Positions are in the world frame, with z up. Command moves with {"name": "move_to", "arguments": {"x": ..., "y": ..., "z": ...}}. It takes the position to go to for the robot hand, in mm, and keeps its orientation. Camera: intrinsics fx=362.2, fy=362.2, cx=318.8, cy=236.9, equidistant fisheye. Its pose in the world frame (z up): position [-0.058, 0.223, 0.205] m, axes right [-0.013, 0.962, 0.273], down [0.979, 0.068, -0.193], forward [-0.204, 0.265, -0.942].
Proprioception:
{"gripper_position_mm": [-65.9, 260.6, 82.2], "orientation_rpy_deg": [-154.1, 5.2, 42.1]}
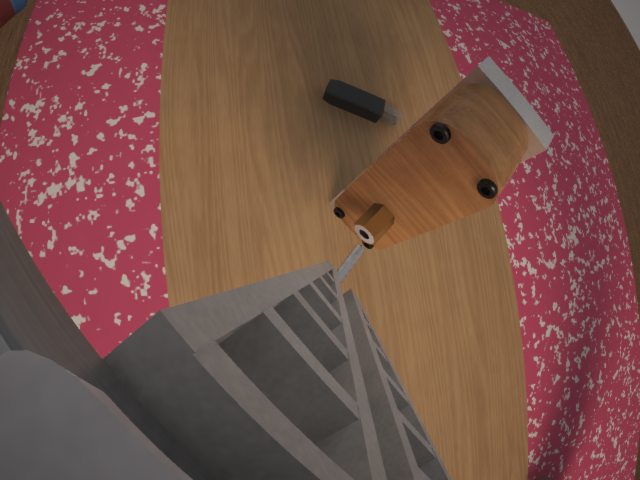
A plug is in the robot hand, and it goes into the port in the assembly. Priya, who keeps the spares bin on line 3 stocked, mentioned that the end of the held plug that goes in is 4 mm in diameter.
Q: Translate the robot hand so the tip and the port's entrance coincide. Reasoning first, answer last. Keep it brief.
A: Now at [-65.9, 260.6, 82.2]
Move by [-4.7, 1.1, 0.2]
x: -65.9 - 4.7 = -70.6
y: 260.6 + 1.1 = 261.7
z: 82.2 + 0.2 = 82.4
Answer: {"name": "move_to", "arguments": {"x": -70.6, "y": 261.7, "z": 82.4}}

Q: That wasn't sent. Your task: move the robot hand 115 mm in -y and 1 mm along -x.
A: {"name": "move_to", "arguments": {"x": -66.9, "y": 145.6, "z": 82.2}}
